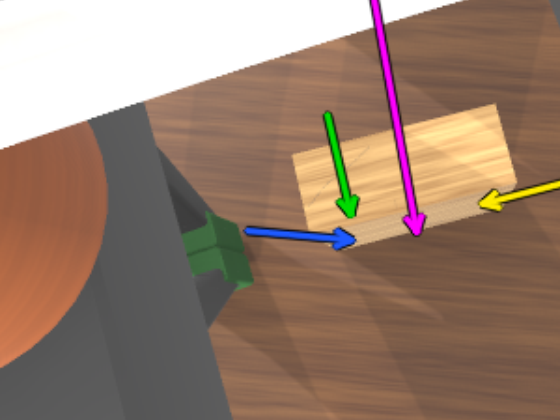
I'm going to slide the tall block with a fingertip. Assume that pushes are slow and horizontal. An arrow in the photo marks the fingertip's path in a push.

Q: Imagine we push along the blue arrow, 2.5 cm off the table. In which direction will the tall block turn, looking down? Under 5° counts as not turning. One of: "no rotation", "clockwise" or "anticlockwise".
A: anticlockwise
